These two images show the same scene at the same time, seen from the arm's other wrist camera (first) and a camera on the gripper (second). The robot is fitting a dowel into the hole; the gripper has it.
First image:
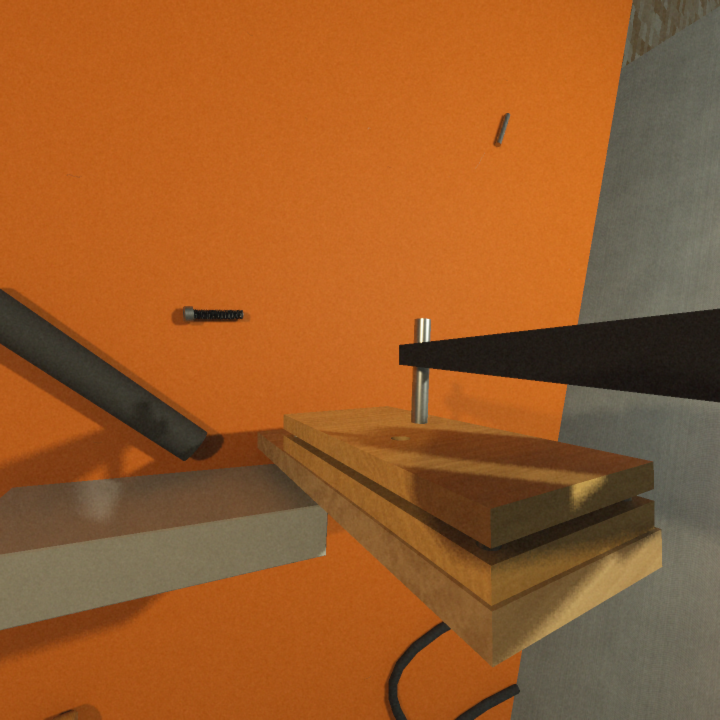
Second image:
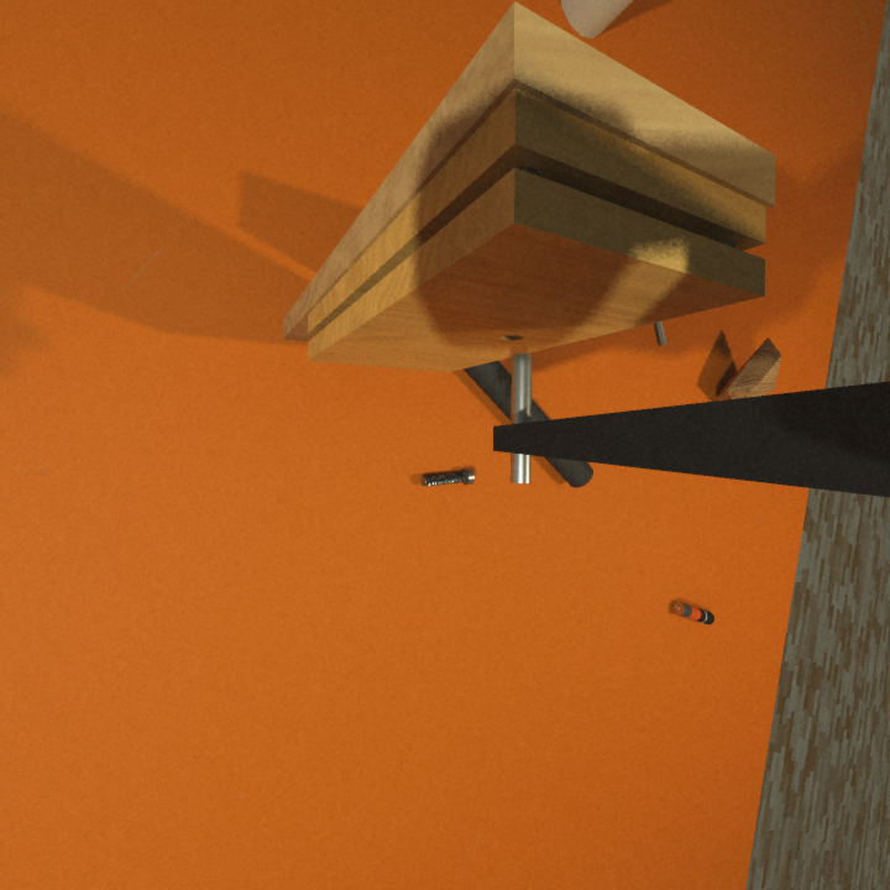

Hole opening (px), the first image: (400, 438)
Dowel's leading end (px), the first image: (419, 422)
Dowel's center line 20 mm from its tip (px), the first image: (421, 361)
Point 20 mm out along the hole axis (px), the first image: (400, 379)
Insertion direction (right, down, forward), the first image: [0.00, 1.00, -0.02]
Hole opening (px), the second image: (511, 337)
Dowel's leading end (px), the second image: (522, 355)
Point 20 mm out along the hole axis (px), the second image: (511, 408)
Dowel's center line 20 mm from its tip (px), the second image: (521, 430)
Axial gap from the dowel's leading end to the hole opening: 6 mm
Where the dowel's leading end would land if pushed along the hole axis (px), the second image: (522, 331)
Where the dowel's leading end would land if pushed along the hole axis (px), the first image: (419, 441)

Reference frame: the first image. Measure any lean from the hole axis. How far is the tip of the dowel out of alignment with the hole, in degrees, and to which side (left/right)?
2.3 degrees, left

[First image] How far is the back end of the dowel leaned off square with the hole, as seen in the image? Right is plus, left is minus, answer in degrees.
2.3°

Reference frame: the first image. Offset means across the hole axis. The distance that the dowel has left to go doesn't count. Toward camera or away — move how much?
5 mm away from the camera.

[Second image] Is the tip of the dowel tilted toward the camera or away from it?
away

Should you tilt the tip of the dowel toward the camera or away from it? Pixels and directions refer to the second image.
toward

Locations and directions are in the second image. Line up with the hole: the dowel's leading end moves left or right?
Left

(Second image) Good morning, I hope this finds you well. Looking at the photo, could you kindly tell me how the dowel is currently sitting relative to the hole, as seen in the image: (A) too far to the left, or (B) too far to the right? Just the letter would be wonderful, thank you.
B
